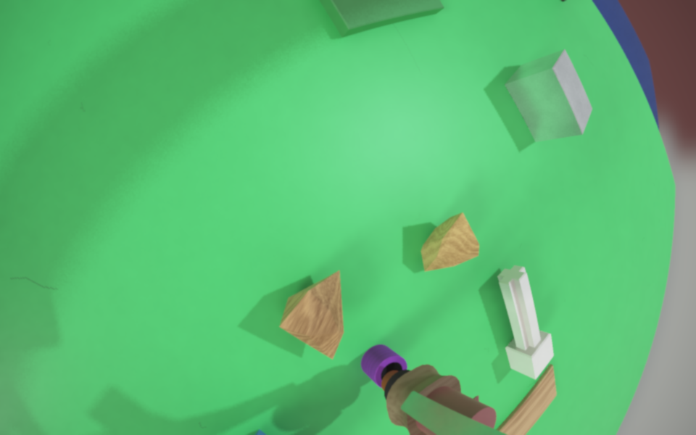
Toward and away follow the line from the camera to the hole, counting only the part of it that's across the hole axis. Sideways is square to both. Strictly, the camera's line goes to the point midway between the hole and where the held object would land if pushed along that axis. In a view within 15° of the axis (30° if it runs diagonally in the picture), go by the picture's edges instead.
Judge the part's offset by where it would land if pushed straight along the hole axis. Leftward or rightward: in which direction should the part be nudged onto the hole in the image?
Rightward
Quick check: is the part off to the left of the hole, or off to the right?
It's off to the left.
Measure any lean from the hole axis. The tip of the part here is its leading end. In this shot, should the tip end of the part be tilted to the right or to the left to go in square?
It should be tilted to the right.
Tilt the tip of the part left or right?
Right
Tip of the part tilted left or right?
Left
